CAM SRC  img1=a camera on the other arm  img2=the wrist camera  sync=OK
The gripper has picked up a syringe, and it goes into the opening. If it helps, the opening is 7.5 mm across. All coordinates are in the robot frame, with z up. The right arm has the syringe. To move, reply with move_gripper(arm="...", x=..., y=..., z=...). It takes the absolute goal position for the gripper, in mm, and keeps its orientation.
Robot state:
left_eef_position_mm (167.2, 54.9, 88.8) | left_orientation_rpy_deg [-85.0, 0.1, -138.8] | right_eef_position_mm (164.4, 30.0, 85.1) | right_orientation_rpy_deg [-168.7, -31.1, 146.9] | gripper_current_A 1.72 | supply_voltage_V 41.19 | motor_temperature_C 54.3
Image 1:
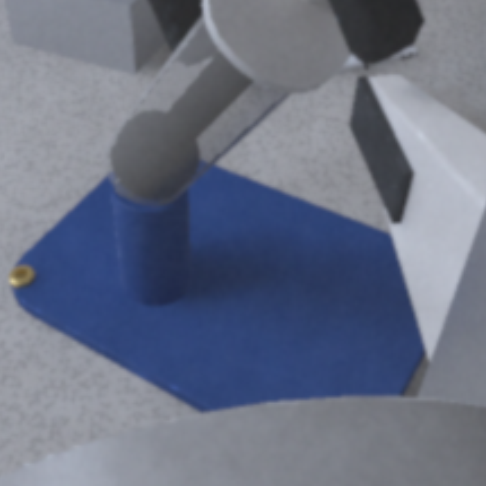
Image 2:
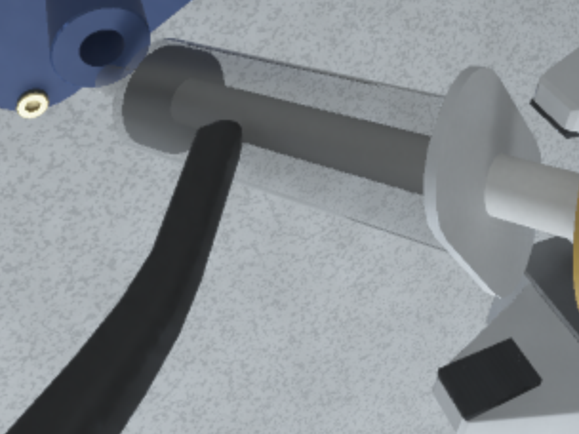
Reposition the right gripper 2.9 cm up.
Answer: move_gripper(arm="right", x=164.4, y=30.0, z=114.1)
